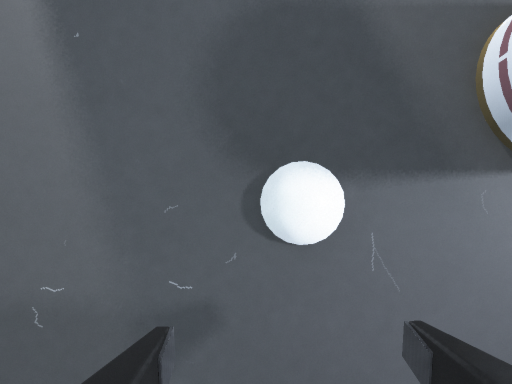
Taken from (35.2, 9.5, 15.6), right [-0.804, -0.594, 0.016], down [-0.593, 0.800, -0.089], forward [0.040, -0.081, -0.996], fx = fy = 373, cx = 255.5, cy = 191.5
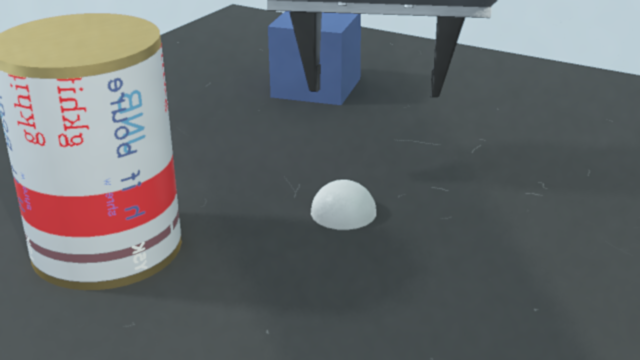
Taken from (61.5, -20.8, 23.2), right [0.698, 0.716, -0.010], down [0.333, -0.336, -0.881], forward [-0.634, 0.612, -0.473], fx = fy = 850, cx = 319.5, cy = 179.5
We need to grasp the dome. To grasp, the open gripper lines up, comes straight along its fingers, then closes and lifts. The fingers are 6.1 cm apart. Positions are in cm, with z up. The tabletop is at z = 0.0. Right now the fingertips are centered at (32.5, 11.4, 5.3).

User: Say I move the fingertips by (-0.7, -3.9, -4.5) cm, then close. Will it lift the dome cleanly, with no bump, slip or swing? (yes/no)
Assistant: no

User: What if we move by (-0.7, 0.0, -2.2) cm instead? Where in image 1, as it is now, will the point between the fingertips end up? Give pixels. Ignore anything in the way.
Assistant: (298, 332)

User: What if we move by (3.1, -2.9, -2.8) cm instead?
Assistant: (259, 193)

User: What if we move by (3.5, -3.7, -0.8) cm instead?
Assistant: (263, 159)

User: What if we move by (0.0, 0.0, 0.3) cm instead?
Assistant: (290, 344)

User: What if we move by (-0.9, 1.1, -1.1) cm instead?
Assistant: (288, 380)

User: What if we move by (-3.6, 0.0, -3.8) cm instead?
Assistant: (358, 369)

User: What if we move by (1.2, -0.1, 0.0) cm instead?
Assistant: (256, 309)
